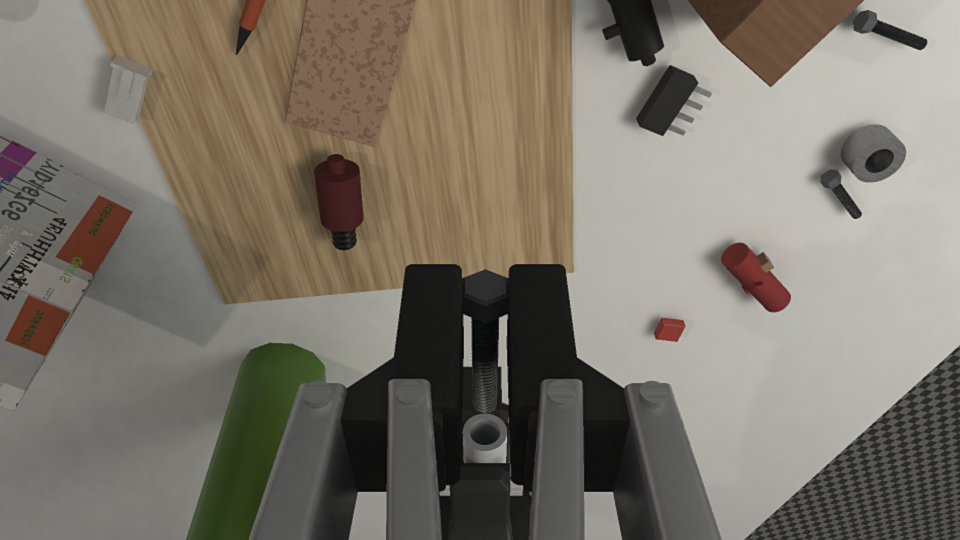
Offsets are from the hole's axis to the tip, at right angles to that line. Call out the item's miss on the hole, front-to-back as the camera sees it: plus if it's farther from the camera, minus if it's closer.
+3.4 mm
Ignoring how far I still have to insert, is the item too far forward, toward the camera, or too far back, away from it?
It's too far back.
